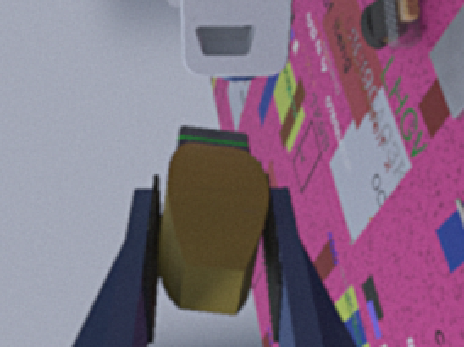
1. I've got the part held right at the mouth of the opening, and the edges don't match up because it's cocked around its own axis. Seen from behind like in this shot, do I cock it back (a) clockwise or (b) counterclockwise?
b
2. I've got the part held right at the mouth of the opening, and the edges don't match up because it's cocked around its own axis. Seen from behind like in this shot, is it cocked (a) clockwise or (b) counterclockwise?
a
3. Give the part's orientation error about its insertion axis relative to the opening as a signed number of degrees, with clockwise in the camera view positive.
8.1°
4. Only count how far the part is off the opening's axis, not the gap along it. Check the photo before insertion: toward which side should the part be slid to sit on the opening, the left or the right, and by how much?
The right, 4.1 mm
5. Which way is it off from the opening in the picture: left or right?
Left
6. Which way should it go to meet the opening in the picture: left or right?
Right
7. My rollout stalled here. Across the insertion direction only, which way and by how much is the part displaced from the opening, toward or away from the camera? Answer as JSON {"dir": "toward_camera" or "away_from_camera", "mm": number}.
{"dir": "away_from_camera", "mm": 6.7}
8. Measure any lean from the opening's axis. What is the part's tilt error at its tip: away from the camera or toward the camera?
The tip is off by 9.4° away from the camera.
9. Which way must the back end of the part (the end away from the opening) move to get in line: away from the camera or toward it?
Away from the camera
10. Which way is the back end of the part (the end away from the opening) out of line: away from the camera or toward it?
Toward it
